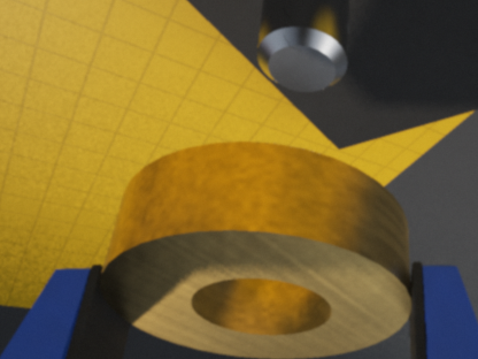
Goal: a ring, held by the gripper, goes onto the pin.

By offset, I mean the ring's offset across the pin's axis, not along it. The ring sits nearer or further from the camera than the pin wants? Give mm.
Nearer, 2 mm.
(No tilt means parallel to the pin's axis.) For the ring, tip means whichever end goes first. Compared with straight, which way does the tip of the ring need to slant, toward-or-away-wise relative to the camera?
Toward the camera
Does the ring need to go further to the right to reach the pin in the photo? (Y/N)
Y
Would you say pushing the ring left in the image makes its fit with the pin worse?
Yes
